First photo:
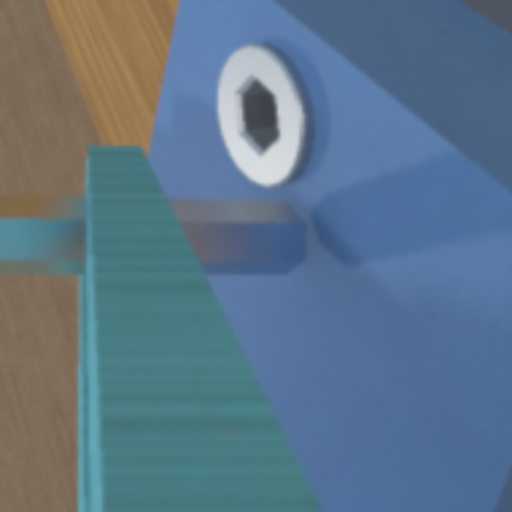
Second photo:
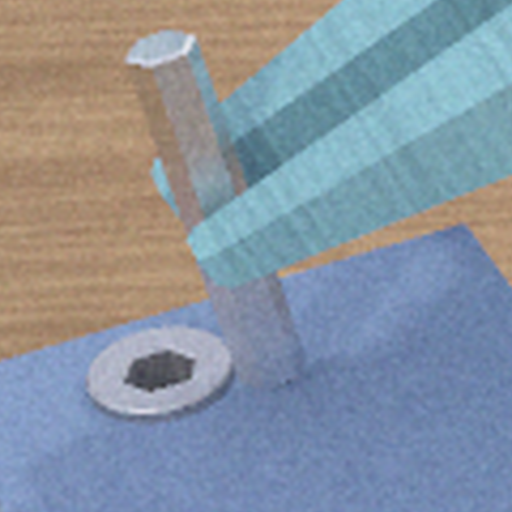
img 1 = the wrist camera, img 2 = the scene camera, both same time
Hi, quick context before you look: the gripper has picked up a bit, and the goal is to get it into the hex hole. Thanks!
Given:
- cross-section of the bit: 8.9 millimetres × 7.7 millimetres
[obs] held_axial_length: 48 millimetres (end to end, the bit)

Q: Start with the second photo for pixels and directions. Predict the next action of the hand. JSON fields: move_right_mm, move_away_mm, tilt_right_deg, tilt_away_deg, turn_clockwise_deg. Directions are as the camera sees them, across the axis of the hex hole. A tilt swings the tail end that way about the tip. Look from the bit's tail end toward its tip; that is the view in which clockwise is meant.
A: {"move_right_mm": -13.7, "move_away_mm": 7.6, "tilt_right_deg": 6, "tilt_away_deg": -6, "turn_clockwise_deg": 0}
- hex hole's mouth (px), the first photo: (256, 115)
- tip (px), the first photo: (289, 237)
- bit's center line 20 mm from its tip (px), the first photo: (147, 235)
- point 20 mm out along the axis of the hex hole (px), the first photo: (121, 131)
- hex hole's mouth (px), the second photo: (159, 367)
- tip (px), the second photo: (274, 374)
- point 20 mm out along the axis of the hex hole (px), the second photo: (128, 237)
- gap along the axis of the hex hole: 1 mm
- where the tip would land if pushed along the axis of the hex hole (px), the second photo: (275, 379)
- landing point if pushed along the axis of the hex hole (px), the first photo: (294, 236)
